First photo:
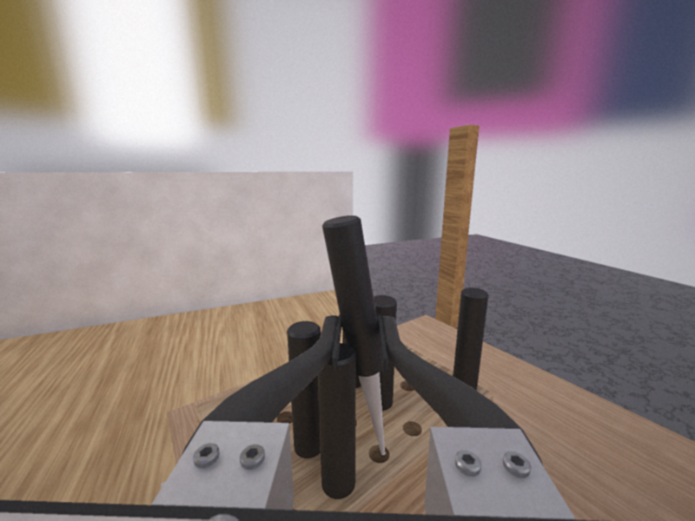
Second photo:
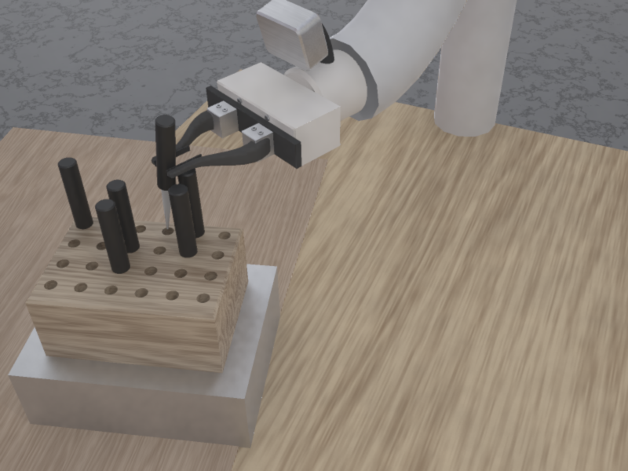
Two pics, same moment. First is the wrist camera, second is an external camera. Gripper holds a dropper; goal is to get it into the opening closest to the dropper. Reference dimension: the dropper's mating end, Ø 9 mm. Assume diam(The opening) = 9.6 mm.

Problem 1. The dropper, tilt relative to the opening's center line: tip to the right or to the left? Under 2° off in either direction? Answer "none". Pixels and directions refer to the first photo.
right
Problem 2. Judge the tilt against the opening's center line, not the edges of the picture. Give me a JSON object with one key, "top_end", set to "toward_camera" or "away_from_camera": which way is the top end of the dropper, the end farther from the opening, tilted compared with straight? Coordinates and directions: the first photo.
{"top_end": "toward_camera"}
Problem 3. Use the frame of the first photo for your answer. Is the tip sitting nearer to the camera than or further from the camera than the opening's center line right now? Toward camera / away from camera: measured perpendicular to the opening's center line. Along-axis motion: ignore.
nearer
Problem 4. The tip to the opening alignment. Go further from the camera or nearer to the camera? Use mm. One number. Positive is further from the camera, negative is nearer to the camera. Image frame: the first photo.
+1
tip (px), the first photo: [383, 453]
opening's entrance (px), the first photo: [379, 453]
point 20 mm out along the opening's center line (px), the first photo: [380, 417]
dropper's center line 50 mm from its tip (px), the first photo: [366, 359]
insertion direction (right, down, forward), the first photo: [0.00, 0.96, 0.26]
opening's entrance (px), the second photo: [167, 231]
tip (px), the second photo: [167, 228]
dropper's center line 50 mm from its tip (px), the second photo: [166, 181]
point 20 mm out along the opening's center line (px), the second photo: [164, 211]
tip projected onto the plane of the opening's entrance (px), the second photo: [167, 229]
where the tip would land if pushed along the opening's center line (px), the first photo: [383, 455]
